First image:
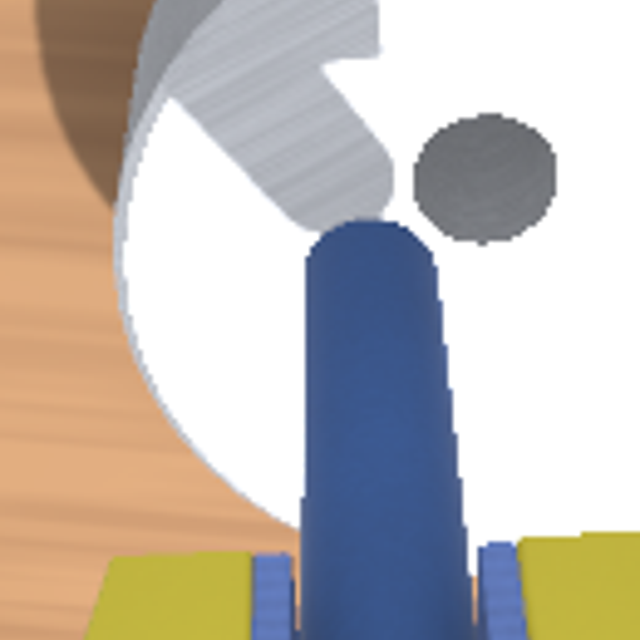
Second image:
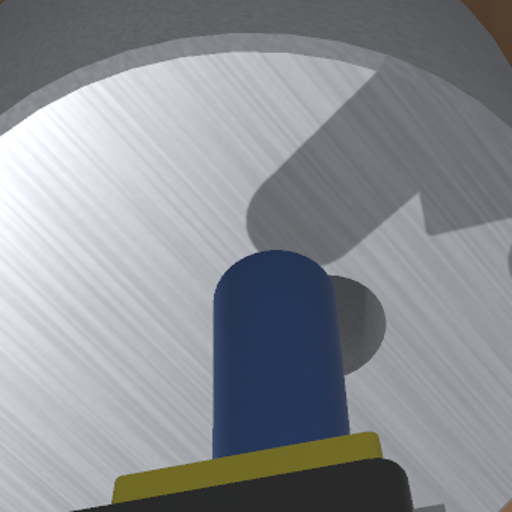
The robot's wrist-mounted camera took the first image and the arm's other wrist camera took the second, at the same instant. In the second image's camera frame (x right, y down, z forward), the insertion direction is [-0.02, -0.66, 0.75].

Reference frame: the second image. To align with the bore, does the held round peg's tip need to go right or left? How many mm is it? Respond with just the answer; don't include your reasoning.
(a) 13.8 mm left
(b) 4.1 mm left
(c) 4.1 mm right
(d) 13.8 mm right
c
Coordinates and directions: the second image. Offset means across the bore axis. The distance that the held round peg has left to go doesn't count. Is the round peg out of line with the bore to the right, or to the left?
left
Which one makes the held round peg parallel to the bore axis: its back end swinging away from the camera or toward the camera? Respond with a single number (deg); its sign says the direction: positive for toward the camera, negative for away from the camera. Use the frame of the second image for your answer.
-1
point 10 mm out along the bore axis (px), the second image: (331,389)
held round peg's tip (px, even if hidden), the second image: (274,295)
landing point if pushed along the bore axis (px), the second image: (268,249)
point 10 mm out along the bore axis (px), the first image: (498,237)
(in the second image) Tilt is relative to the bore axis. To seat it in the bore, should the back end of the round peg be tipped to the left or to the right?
right
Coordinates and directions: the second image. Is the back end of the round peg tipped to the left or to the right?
left
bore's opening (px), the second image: (321,329)
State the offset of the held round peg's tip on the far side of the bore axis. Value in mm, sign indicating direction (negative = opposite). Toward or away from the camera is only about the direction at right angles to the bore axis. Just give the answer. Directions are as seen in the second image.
-10.4
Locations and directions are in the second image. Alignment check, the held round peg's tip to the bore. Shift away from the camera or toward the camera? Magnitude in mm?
away, 10.4 mm
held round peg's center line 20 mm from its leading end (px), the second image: (280,426)
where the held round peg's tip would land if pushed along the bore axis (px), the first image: (364,221)
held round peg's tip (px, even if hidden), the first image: (369,267)
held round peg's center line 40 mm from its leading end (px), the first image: (387,600)
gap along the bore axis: 8.0 mm
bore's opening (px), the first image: (485,180)
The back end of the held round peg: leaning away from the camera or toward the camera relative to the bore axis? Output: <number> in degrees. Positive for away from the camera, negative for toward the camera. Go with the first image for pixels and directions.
2
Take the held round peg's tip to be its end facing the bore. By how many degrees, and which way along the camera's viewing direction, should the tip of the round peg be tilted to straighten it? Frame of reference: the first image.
2° away from the camera
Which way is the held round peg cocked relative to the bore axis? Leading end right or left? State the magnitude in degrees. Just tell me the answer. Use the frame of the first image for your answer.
right, 1°
